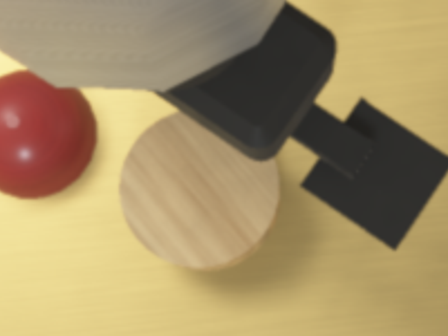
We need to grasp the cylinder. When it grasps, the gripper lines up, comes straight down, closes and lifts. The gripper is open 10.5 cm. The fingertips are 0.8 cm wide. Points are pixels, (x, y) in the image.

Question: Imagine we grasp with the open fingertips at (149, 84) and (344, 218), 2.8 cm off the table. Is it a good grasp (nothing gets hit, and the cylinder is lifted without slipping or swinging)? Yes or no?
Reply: No
